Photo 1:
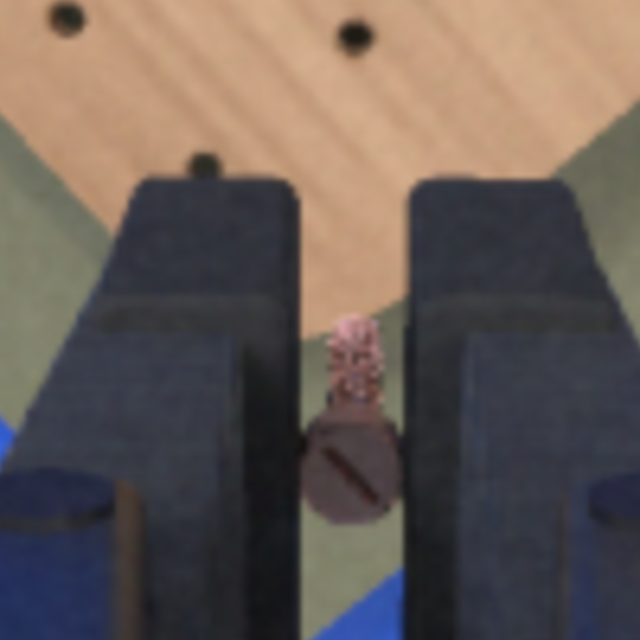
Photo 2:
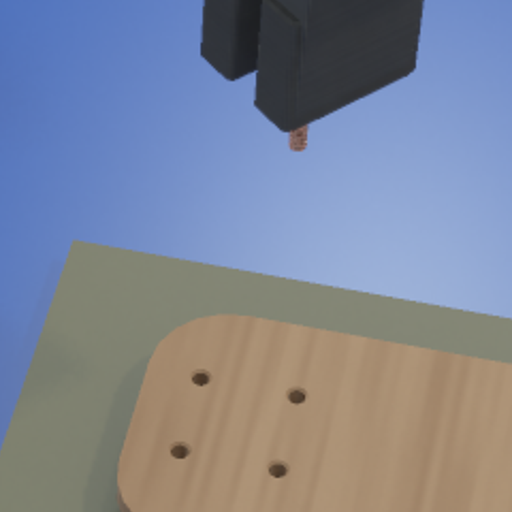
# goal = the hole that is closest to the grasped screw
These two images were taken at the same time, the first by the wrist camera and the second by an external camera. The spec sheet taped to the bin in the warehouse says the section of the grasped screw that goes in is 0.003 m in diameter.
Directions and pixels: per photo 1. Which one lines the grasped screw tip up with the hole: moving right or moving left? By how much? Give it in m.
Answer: 0.0005 m left
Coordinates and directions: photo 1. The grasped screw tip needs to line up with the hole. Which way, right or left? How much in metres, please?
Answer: 0.0005 m left
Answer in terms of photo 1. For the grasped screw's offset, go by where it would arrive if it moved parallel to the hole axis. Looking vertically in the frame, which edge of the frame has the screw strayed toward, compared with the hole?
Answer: The bottom edge
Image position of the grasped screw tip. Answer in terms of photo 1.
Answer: [356, 337]
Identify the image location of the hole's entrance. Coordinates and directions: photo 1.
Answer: [356, 40]
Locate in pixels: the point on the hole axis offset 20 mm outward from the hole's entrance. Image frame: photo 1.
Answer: [354, 86]
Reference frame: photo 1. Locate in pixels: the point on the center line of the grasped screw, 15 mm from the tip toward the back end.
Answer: [353, 424]
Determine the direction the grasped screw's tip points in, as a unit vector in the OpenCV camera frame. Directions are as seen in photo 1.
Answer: [0.02, -0.34, 0.94]
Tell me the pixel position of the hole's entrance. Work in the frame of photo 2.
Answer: [277, 468]
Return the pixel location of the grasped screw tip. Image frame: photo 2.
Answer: [297, 146]
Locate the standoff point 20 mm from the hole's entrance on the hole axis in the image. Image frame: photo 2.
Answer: [283, 395]
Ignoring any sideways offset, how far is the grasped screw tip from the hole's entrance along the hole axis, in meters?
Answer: 0.0827 m
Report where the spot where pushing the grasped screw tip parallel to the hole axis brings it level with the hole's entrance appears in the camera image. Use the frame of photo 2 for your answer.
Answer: [271, 475]
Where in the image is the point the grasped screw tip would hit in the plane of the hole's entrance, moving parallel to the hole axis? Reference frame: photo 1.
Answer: [361, 60]
